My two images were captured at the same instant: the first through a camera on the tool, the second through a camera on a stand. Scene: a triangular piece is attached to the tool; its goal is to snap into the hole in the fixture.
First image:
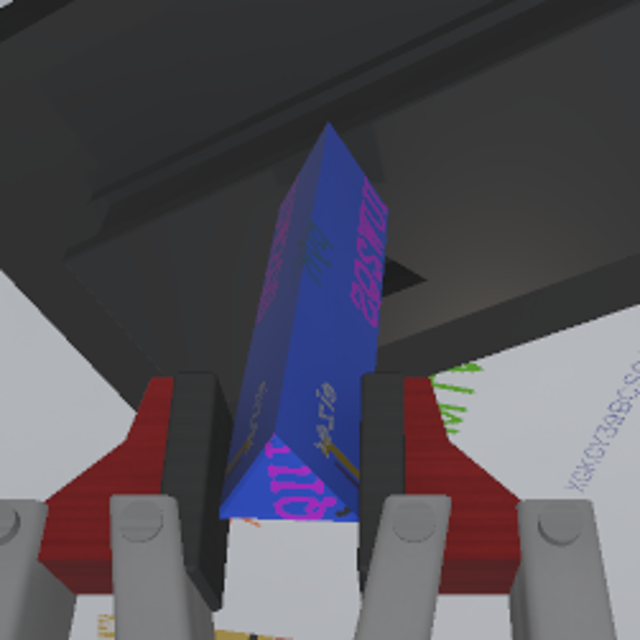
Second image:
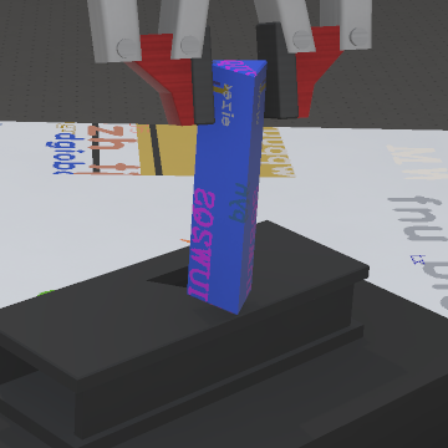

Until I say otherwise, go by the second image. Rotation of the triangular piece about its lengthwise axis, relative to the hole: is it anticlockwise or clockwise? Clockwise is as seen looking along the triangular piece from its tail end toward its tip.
clockwise
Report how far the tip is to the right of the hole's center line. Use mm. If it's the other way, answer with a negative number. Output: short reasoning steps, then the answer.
Tip at (225, 300), hole at (185, 278)
Gap along the axis ≈ 2.4 mm
Pushed straight in, it lands at (224, 309)
Its miss has a component of 41.2 px to the right
Scale that way ≈ 3.9 px/mm
Offset = 41.2 / 3.9 = 10.6 mm
Final answer: 10.6
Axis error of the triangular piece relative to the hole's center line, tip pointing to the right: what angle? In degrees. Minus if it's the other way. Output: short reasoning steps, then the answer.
Tip at (225, 300)
50 mm back along its center line: (238, 109)
If it were straight, that would be at (236, 112)
The difference has a component of 2.0 px to the right
At about 4.15 px/mm, that's 2.0 / 4.15 = 0.5 mm
Its tail end leans asin(0.5 / 50) = 1° that way, so its tip points to the left
Final answer: -1
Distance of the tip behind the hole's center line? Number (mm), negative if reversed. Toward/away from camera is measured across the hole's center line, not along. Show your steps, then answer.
The second image: tip at (225, 300), hole at (185, 278)
The first image: tip at (332, 179), hole at (366, 275)
Let g be the gap along the axis, d the offset away from the second image's camera, and s the offset to the right in the second image
s ≈ 10.6 mm
In the second image it looks -5.2 mm out along the axis: 0.9 g + 0.43 d - 0.01 s = -5.2
In the first image it looks -14.1 mm out along the axis: 0.59 g + 0.79 d - 0.19 s = -14.1
Solving: g = 2.6 mm, d = -17.2 mm
Final answer: -17.2
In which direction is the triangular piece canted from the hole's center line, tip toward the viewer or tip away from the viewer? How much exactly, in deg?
toward, 3 deg
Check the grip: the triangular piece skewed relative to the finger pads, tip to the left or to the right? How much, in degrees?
left, 2 deg
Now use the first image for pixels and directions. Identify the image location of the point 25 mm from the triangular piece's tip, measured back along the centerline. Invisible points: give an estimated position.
(316, 284)
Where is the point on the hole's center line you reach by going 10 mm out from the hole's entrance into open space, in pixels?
(364, 312)
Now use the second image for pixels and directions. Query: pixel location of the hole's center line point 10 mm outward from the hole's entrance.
(186, 243)
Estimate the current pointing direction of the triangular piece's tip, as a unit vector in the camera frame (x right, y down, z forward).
[-0.08, 0.96, 0.26]
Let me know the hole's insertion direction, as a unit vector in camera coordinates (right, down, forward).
[-0.07, 0.95, 0.31]
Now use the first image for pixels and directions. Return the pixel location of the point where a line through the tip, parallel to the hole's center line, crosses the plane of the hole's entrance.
(333, 170)
